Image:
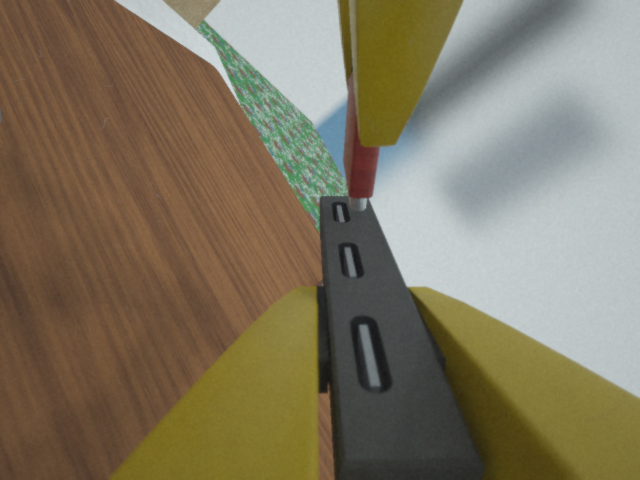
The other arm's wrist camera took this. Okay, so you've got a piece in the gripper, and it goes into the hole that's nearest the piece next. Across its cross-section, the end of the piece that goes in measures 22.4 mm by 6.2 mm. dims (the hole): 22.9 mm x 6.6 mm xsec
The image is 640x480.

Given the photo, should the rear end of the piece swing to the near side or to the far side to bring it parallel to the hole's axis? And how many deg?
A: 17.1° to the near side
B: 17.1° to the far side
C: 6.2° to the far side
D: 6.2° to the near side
B

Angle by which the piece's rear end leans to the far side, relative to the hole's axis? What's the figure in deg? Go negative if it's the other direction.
-17.1

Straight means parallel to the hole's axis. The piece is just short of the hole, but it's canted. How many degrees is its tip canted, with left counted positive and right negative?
+2.1°

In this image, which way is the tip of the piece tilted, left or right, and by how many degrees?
Left, 2.1 degrees

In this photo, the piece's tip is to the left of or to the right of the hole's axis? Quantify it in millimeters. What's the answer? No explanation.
5.6 mm right

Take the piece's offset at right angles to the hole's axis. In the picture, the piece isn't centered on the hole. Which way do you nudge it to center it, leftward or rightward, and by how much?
Leftward, 5.6 mm

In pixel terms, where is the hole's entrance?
[340, 211]

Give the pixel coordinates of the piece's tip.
[355, 193]

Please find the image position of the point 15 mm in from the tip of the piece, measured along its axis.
[358, 160]

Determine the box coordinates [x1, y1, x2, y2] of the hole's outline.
[331, 201, 350, 222]

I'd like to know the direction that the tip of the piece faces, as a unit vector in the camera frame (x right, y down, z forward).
[-0.01, 0.73, 0.69]

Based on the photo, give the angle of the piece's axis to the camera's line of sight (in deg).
54.1

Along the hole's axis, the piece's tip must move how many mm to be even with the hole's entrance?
7.4 mm

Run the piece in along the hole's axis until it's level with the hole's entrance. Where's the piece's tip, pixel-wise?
[354, 211]

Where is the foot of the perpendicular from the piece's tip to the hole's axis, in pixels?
[341, 194]
